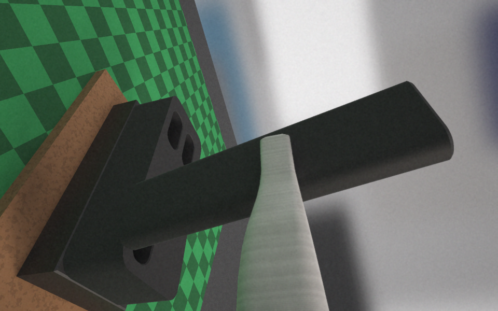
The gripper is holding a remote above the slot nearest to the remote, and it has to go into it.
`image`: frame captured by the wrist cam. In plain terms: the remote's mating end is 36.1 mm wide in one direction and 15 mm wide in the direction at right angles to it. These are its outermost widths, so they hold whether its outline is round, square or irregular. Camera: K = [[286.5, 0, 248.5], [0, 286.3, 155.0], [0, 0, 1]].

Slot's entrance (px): (147, 230)
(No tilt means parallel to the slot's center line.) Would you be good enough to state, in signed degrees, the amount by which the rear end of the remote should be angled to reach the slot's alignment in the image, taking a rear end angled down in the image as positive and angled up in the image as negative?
+7°
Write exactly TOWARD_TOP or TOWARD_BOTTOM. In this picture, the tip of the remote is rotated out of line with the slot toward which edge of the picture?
TOWARD_BOTTOM
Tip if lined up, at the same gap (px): (167, 227)
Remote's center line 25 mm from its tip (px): (175, 201)
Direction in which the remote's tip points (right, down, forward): [-0.89, 0.32, 0.31]
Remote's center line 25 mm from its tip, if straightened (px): (181, 207)
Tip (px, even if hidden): (135, 214)
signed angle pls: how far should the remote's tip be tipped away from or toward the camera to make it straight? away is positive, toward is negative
-9°
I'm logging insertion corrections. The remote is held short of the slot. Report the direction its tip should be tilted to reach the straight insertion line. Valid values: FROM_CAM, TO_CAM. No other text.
TO_CAM
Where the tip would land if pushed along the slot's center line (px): (113, 218)
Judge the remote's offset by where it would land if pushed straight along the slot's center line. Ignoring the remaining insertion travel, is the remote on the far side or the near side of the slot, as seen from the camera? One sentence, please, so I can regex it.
It is on the near side.
